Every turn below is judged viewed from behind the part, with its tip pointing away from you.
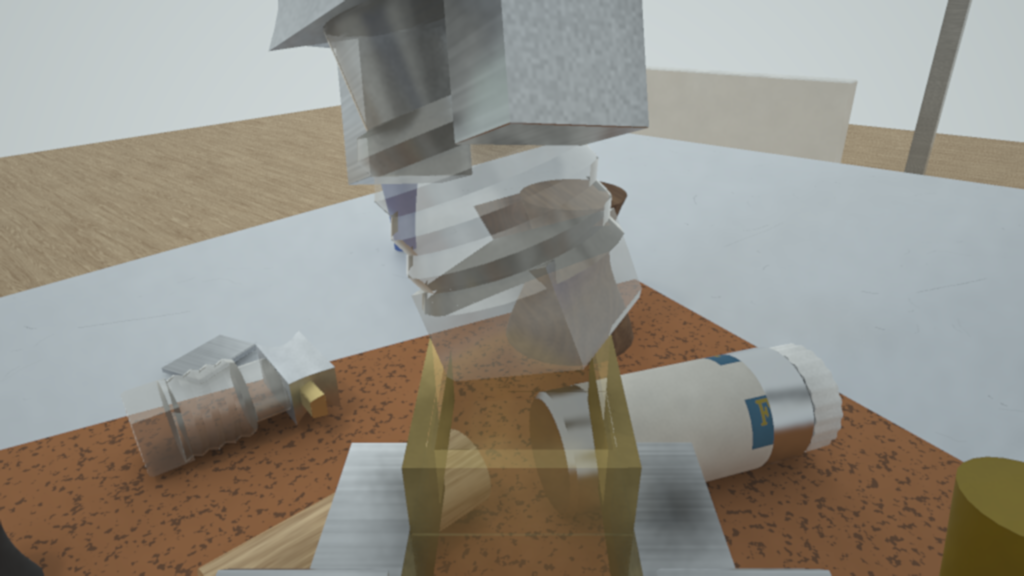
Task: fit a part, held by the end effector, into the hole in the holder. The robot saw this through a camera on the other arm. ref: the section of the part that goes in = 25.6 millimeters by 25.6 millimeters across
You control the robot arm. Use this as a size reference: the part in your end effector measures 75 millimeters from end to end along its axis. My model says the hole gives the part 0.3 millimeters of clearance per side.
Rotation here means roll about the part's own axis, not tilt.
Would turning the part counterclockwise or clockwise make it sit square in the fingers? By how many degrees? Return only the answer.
26 deg clockwise
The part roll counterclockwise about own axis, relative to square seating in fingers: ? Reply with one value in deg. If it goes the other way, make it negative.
26
